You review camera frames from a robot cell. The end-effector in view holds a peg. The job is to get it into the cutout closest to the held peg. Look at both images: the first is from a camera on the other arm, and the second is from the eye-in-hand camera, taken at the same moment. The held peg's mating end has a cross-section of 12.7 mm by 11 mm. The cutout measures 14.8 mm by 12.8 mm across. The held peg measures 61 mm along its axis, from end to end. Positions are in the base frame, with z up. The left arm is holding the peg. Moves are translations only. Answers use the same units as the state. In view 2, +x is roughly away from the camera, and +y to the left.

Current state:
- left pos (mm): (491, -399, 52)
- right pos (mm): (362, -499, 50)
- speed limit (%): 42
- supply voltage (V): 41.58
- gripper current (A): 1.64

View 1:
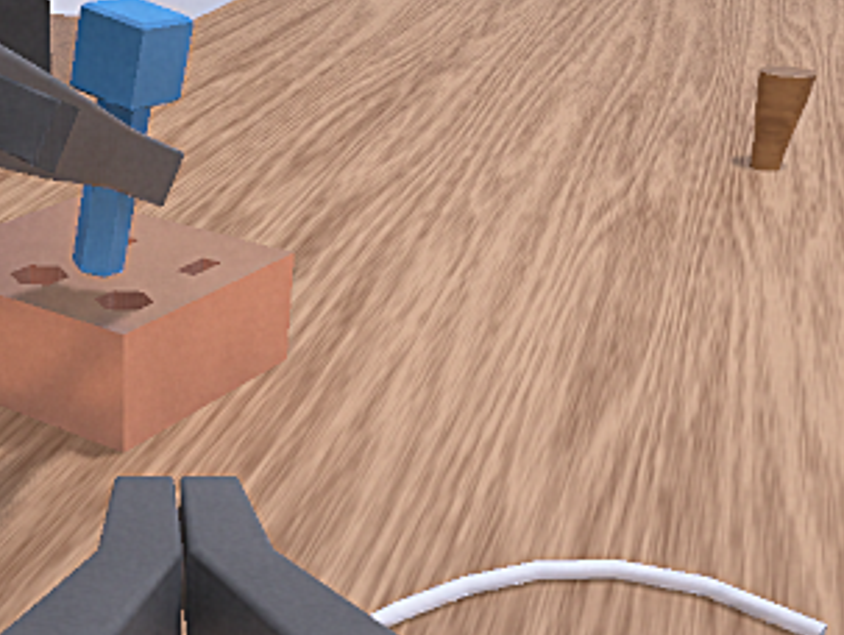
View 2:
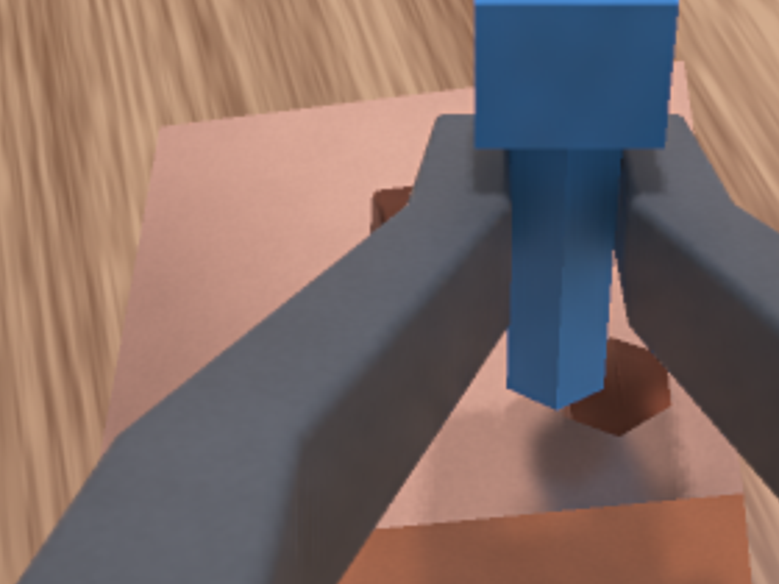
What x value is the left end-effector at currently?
491 mm
